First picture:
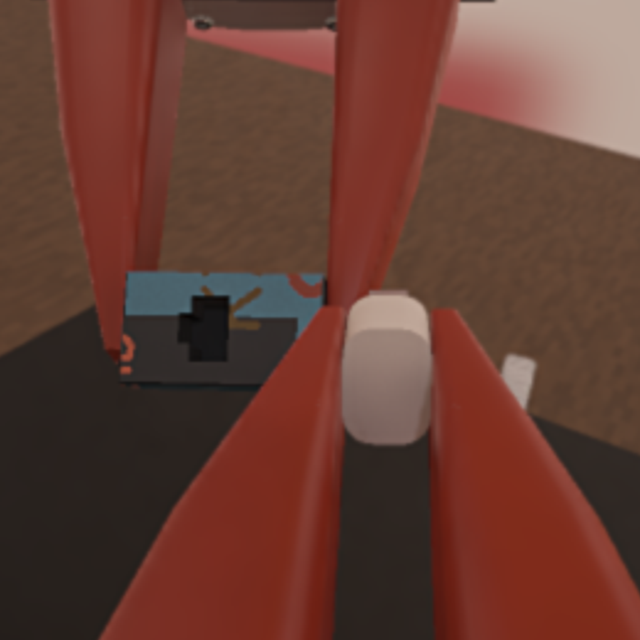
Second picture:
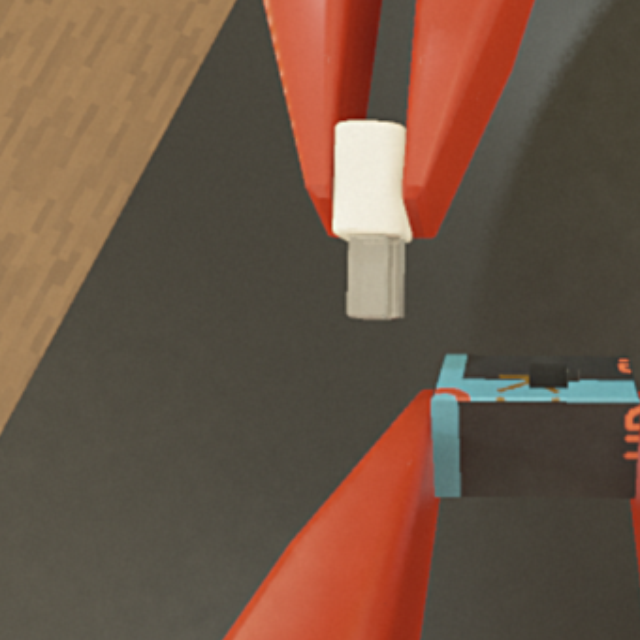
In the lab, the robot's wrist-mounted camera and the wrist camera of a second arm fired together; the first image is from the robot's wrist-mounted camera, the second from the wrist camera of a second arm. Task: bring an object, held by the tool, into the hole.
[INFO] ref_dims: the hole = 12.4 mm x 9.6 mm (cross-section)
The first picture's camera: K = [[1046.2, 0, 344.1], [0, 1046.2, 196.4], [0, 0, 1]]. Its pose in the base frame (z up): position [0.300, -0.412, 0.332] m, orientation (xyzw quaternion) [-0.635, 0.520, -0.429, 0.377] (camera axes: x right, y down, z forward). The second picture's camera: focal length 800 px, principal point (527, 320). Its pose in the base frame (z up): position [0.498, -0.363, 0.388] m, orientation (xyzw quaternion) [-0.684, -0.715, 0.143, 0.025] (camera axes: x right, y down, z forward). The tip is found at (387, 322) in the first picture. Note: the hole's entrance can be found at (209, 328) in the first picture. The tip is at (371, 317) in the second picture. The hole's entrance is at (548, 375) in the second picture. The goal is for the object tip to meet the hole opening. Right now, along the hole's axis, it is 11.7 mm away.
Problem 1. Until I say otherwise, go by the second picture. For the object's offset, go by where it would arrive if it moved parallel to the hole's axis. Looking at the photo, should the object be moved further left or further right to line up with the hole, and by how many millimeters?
Further right, 33.2 mm
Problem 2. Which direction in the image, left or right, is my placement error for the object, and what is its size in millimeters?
Left, 33.2 mm
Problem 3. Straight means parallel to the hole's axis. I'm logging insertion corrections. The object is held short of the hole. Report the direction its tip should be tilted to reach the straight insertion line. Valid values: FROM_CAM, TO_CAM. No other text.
FROM_CAM
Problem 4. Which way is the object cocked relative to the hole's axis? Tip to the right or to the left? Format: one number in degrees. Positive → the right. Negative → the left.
-2
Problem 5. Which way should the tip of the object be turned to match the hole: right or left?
Right
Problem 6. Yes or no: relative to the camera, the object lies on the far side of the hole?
Yes
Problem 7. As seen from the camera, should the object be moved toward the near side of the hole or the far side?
near
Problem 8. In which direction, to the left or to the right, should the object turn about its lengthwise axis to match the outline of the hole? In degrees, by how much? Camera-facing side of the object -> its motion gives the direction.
0°
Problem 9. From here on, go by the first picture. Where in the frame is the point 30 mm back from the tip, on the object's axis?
(387, 376)
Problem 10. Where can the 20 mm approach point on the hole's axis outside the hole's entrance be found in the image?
(190, 316)
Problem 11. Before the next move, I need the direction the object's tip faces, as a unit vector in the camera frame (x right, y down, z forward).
[0.04, -0.14, 0.99]
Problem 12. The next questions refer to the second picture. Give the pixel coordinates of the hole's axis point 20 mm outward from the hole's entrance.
(549, 275)
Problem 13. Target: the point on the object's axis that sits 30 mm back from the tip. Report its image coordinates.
(375, 159)
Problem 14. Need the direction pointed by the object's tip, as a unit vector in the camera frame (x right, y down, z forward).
[-0.01, 1.00, -0.03]
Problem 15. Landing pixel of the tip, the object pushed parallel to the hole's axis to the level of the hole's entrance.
(375, 374)
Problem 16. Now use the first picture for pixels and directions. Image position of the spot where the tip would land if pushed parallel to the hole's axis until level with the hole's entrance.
(387, 329)
